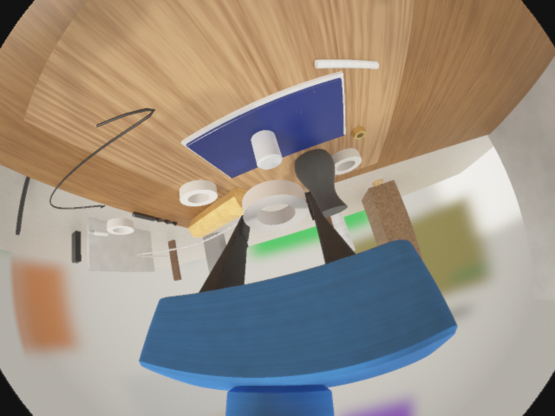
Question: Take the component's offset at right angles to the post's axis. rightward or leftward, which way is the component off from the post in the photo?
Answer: leftward
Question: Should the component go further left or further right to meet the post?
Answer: right
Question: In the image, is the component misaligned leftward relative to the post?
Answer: Yes
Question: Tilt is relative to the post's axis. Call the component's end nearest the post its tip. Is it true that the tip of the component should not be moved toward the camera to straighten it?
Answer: No
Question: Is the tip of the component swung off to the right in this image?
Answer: Yes.
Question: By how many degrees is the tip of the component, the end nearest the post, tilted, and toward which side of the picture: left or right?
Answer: 4° to the right
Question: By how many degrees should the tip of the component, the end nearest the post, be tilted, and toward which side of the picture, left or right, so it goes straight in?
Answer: 4° to the left
